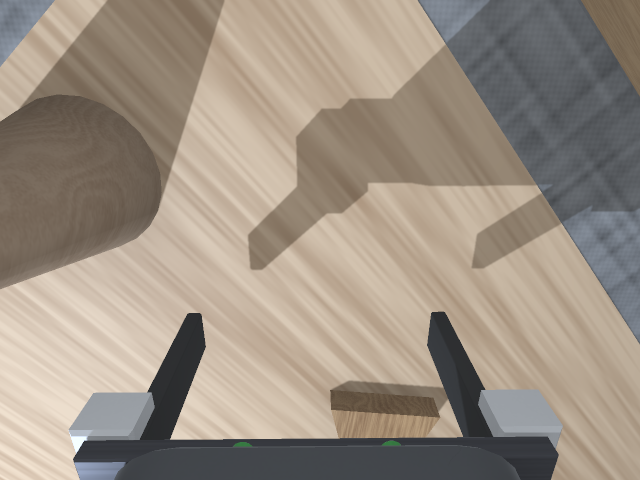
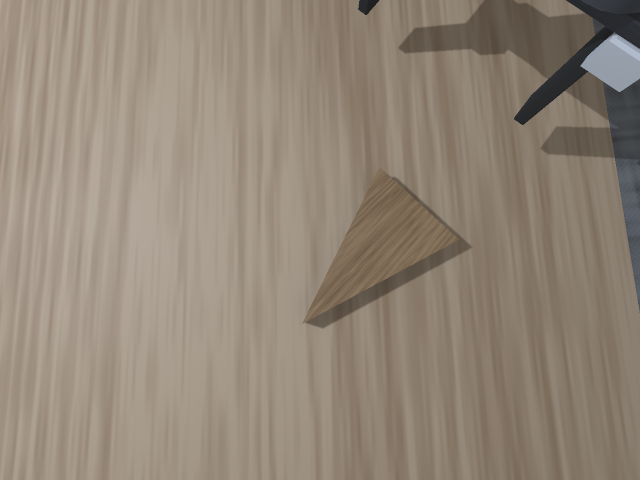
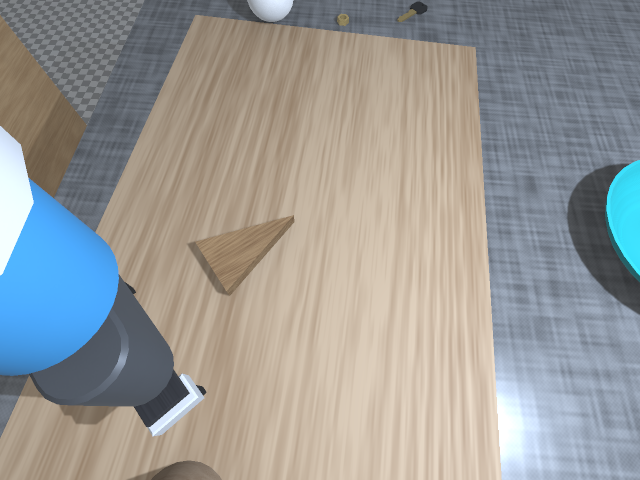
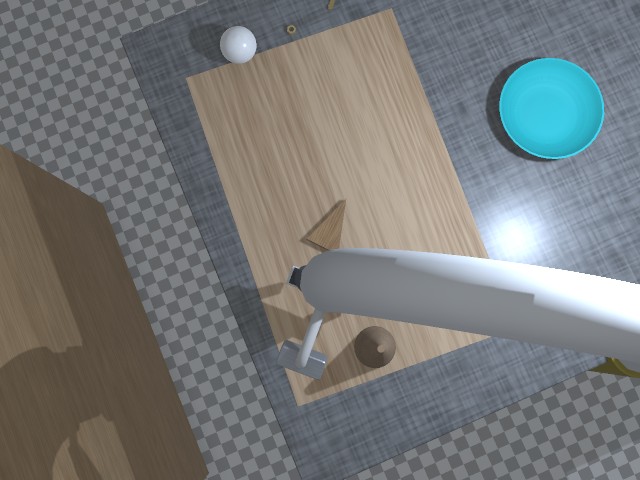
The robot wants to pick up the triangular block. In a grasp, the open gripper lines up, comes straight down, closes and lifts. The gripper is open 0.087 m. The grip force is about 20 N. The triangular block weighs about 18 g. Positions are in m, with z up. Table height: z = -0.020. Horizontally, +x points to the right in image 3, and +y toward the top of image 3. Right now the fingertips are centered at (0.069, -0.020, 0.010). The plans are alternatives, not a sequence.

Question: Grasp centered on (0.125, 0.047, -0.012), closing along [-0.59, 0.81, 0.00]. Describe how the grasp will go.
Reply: It's held firmly, and lifts cleanly.

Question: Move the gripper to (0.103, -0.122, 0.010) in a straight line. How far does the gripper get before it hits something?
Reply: About 0.051 m

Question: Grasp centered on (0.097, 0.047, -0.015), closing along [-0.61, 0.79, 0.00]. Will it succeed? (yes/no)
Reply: yes

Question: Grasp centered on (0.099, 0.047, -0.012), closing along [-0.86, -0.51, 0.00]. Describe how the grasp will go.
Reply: A finger hits the triangular block on the way in.

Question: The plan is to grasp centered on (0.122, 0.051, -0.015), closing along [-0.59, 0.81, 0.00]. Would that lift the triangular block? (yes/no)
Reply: yes

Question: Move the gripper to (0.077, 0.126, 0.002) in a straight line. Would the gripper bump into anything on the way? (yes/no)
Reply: no

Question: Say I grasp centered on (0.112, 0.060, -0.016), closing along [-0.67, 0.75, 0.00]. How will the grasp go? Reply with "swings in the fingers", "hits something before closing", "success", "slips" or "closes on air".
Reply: success

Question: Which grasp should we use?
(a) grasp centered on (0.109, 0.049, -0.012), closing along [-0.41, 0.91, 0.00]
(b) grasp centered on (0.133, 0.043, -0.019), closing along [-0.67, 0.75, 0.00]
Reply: (a)

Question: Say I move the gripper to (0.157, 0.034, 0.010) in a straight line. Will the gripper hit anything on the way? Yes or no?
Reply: No

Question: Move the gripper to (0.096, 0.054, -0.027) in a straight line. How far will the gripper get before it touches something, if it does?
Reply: About 0.071 m
